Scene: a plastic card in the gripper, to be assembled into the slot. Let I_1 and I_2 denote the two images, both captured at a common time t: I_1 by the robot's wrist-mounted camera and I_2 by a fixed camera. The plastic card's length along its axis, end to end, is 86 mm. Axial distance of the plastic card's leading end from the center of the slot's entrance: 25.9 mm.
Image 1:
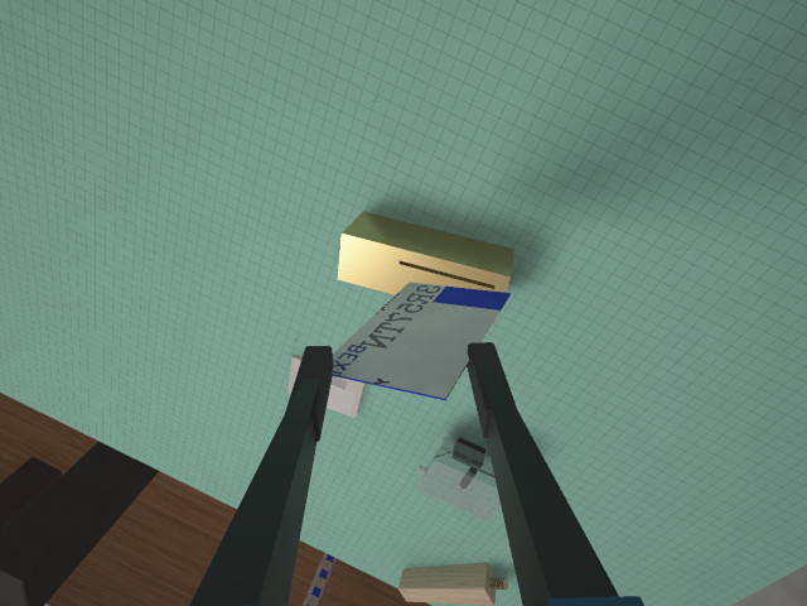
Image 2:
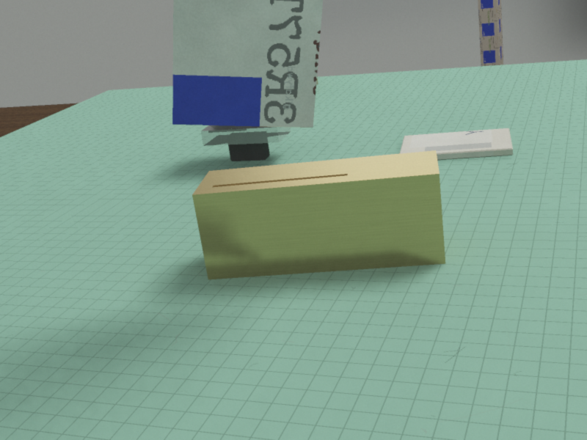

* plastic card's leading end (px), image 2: (243, 125)
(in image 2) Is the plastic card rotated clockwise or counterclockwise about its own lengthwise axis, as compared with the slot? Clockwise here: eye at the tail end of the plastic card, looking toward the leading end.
counterclockwise
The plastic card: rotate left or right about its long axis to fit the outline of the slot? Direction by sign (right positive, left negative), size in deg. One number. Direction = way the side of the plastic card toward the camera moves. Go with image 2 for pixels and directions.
-16
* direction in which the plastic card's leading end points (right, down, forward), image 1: [0.44, -0.43, 0.79]
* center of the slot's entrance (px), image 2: (279, 180)
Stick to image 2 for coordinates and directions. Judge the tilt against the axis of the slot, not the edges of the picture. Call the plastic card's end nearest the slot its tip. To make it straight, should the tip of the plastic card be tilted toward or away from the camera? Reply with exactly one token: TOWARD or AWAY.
TOWARD
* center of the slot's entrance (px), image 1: (446, 274)
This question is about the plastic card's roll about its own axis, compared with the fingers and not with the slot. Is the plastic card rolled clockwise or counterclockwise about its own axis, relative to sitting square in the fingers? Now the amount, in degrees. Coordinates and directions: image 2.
counterclockwise, 5°
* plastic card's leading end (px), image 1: (457, 287)
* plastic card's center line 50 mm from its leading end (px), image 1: (416, 336)
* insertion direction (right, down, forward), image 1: [0.25, -0.50, 0.83]
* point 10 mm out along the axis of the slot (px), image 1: (442, 282)
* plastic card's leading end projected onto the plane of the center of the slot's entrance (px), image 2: (253, 189)
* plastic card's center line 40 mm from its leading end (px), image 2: (248, 19)
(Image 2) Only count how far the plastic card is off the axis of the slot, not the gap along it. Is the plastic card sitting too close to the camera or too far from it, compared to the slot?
Too close
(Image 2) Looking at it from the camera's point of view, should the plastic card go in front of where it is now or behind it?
behind
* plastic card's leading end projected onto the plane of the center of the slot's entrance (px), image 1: (465, 265)
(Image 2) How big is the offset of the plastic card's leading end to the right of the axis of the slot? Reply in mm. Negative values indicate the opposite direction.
-10.6
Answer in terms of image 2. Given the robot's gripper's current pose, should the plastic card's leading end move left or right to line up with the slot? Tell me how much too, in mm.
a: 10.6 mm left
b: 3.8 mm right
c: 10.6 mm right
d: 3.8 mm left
c
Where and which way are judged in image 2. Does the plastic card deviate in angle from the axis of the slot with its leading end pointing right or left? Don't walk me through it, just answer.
left
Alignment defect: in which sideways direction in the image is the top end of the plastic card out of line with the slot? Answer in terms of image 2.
Right
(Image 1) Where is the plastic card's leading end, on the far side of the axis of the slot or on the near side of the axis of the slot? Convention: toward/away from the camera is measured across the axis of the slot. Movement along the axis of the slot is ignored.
near side
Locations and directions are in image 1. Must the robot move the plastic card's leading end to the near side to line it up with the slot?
no
